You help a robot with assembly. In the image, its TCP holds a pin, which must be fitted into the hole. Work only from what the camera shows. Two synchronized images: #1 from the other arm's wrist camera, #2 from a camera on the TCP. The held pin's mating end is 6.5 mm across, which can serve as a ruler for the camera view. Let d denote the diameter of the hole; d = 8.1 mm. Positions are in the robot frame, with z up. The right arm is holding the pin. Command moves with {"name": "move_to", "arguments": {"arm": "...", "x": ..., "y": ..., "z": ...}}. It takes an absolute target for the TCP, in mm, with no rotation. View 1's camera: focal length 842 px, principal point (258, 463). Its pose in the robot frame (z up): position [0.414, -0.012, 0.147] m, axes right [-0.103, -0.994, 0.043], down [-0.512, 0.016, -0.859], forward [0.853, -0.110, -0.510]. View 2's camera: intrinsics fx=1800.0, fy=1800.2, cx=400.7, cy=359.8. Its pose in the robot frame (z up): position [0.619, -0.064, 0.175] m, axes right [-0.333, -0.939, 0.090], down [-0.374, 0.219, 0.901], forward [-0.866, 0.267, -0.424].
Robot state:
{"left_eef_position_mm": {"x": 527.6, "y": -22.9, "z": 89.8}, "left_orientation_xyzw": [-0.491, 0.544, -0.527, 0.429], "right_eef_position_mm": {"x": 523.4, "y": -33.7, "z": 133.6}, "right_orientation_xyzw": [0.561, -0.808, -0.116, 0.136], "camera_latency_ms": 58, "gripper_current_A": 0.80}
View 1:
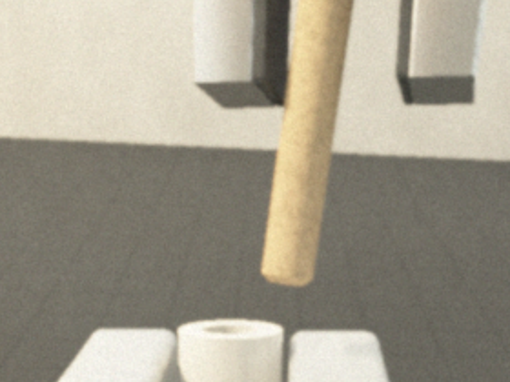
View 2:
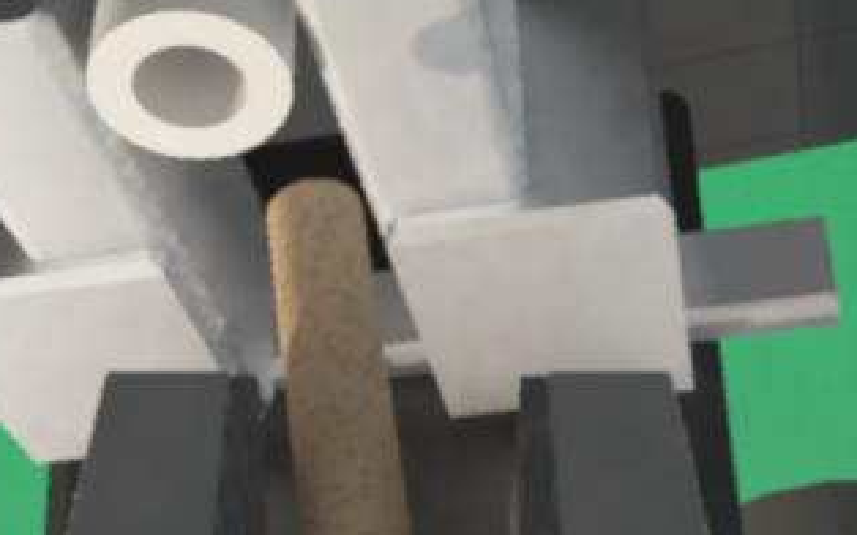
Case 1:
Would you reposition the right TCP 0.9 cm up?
{"name": "move_to", "arguments": {"arm": "right", "x": 523.4, "y": -33.7, "z": 142.6}}
